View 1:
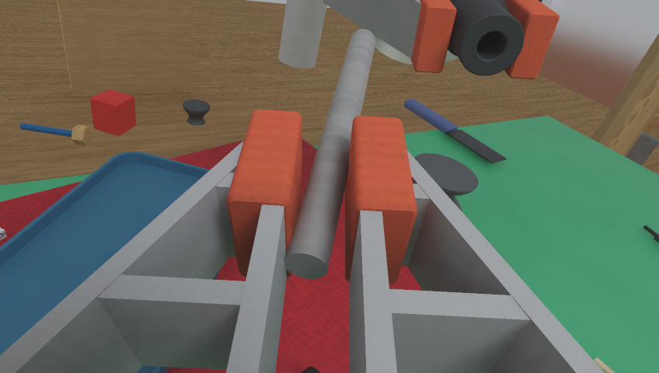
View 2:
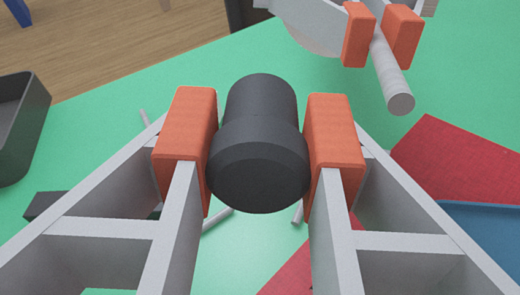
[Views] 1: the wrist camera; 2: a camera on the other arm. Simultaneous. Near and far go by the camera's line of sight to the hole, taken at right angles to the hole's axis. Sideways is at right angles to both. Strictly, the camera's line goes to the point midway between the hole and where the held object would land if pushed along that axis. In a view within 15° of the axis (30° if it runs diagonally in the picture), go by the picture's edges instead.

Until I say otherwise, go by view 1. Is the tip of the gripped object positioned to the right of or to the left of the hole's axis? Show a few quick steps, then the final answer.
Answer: Tip at (363,41), hole at (491,46)
Gap along the axis ≈ 2.3 mm
Pushed straight in, it lands at (362,38)
Its miss has a component of 112.7 px to the left
Scale that way ≈ 4.03 px/mm
Offset = 112.7 / 4.03 = 28.0 mm
Final answer: left
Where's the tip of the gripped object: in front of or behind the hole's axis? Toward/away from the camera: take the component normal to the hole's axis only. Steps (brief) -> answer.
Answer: View 1: tip at (363,41), hole at (491,46)
View 2: tip at (401,104), hole at (261,102)
Let g be the gap along the axis, d the offset away from view 1's camera, and s the offset to the right in view 1
s ≈ -28.0 mm
In view 1 it looks -22.4 mm out along the axis: 0.45 g + 0.86 d + 0.23 s = -22.4
In view 2 it looks 1.3 mm out along the axis: 0.59 g - 0.66 d + 0.47 s = 1.3
Solving: g = 2.4 mm, d = -19.8 mm
Final answer: in front
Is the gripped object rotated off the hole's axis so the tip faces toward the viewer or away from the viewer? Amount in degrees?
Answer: 2 degrees toward
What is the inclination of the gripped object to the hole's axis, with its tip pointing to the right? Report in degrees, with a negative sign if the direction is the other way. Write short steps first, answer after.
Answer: Tip at (363,41)
50 mm back along its center line: (329,174)
If it were straight, that would be at (375,145)
The difference has a component of 57.3 px to the left
At about 5.7 px/mm, that's 57.3 / 5.7 = 10.1 mm
Its rear end leans asin(10.1 / 50) = 12° that way, so its tip points to the right
Final answer: 12
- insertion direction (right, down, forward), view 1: [0.02, -0.62, 0.79]
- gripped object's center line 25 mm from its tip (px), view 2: (386,67)
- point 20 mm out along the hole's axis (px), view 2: (263,61)
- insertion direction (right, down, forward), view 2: [-0.03, 0.69, -0.72]
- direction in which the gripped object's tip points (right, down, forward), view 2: [-0.17, 0.57, -0.81]
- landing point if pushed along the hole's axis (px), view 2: (403,110)
